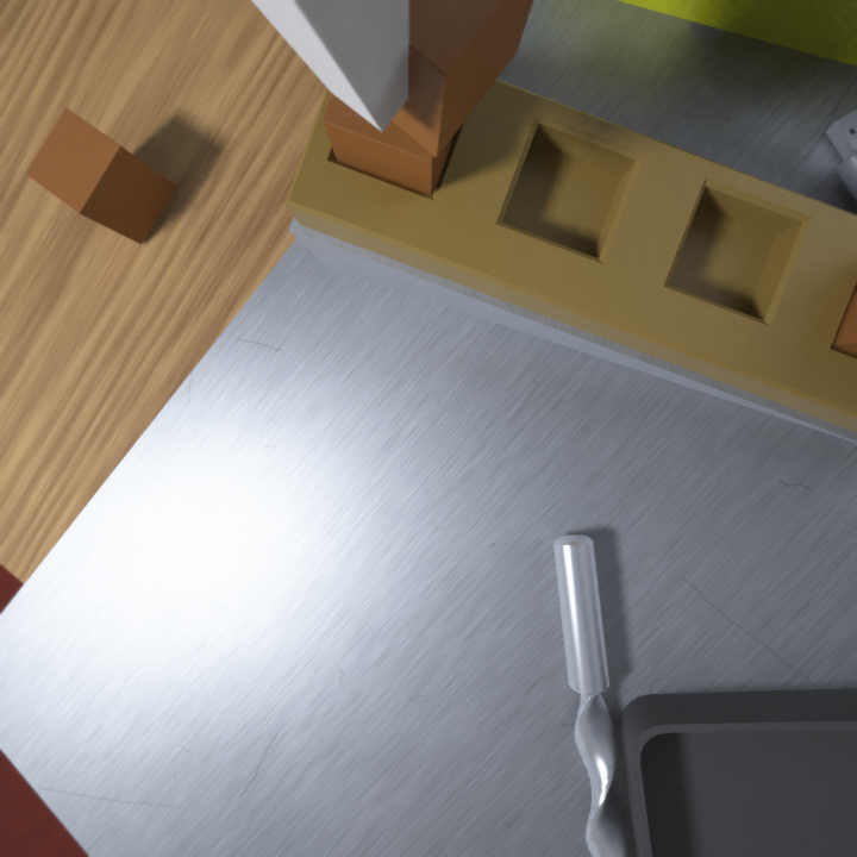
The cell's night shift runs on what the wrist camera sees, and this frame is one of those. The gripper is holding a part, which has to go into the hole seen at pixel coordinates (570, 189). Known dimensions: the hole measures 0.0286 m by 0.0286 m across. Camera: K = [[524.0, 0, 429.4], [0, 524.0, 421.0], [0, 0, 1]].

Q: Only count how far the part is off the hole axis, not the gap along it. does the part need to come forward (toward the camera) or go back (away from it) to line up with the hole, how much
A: forward, 2.8 mm
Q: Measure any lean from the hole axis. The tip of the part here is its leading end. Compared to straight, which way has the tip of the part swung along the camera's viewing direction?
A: Away from the camera
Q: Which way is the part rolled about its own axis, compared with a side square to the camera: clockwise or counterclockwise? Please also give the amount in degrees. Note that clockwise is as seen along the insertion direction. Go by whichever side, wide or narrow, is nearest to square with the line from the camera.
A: Clockwise, 35.3°
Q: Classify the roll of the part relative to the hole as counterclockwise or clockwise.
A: Clockwise
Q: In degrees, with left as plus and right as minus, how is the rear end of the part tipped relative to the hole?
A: -2.8°
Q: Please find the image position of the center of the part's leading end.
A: [425, 62]
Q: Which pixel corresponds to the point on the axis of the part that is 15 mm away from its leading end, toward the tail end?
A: [427, 13]
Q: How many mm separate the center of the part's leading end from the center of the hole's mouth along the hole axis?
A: 31.1 mm
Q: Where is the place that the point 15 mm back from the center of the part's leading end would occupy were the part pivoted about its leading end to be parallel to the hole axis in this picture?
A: [424, 9]
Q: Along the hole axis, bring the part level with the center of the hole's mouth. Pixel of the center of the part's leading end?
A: [426, 137]
